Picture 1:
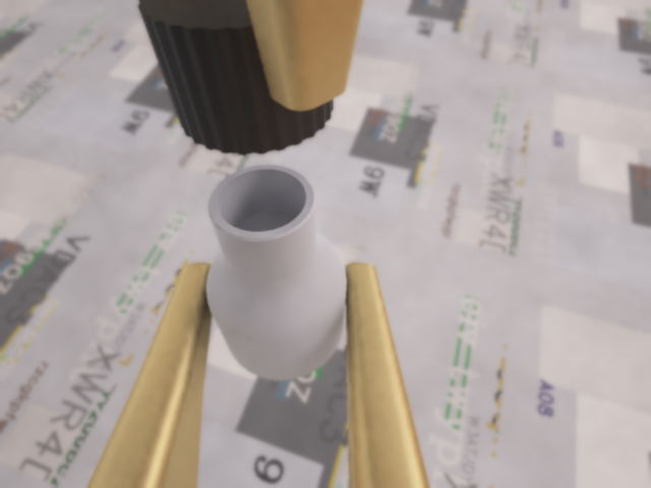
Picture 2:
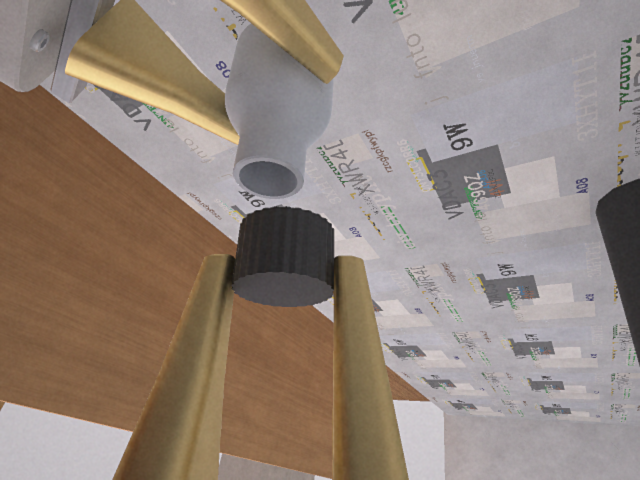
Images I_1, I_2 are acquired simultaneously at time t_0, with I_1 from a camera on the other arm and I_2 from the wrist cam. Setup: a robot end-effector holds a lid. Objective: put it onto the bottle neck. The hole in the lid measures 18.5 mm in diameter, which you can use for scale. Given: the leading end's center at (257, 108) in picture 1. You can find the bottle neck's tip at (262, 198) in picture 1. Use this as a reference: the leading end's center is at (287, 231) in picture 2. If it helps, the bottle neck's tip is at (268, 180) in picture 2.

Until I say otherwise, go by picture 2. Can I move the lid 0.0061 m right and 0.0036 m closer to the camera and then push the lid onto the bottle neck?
No. That move goes the wrong way. Move the lid 0.0061 m left and 0.0036 m closer to the camera. Then guide it straight on.
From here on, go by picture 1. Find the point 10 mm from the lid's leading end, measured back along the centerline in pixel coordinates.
(245, 36)
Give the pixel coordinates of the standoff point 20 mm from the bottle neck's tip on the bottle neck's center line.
(239, 76)
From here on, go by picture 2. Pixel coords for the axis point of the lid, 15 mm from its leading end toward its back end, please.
(283, 291)
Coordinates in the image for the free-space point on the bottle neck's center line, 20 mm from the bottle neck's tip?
(257, 254)
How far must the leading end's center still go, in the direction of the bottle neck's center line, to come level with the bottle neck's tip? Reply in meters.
0.0114 m
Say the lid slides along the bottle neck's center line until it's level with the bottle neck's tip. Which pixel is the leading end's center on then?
(291, 191)
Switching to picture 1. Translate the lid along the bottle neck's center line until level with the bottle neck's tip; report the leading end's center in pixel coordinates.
(267, 168)
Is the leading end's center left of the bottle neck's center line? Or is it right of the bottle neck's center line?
right
